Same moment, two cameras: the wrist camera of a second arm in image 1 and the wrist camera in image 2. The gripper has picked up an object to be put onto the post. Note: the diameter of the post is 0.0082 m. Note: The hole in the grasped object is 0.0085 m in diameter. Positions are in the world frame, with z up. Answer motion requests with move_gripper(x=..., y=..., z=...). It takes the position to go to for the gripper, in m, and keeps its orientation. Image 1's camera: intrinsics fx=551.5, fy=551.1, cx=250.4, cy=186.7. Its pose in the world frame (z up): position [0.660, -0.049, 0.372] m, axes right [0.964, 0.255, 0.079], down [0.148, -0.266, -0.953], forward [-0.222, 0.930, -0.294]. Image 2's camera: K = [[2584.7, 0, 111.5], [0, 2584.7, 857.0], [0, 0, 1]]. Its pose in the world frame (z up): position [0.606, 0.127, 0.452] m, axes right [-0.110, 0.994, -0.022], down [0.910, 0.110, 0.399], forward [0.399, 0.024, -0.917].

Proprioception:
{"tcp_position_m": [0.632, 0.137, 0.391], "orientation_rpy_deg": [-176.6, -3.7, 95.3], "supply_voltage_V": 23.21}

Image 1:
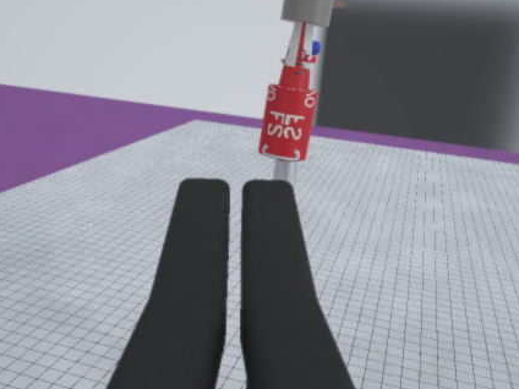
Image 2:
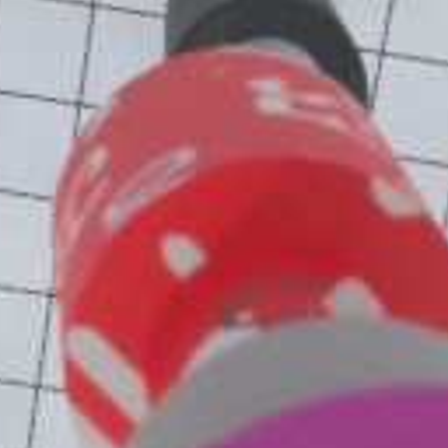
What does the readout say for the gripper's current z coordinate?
0.391

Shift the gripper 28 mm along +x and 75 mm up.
move_gripper(x=0.660, y=0.137, z=0.466)
